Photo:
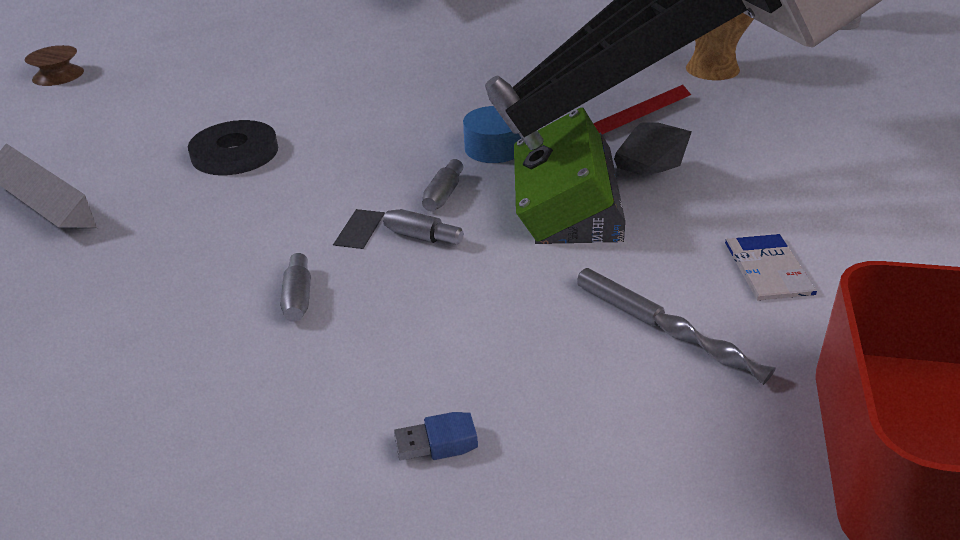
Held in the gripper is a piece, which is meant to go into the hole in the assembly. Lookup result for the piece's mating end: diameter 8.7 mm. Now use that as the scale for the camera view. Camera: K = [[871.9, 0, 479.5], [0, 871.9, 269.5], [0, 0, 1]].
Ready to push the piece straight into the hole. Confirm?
No. Tilt the piece's rear end 2.2 degrees toward the camera, pivoting on its tip. Move the piece 3.3 mm left and 3.8 mm away from the camera. Then guide it straight in.
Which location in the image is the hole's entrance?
(536, 155)
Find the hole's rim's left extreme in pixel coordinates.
(529, 160)
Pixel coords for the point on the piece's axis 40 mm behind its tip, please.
(494, 84)
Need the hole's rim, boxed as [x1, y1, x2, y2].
[529, 149, 544, 161]
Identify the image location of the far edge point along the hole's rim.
(534, 152)
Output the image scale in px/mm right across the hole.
1.9
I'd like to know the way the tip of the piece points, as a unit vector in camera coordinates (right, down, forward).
[0.56, 0.68, 0.47]
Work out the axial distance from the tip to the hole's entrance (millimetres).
6.2 mm
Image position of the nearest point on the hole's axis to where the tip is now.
(530, 146)
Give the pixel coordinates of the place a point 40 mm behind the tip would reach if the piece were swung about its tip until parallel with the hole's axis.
(496, 84)
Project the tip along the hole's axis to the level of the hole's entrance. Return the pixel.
(543, 154)
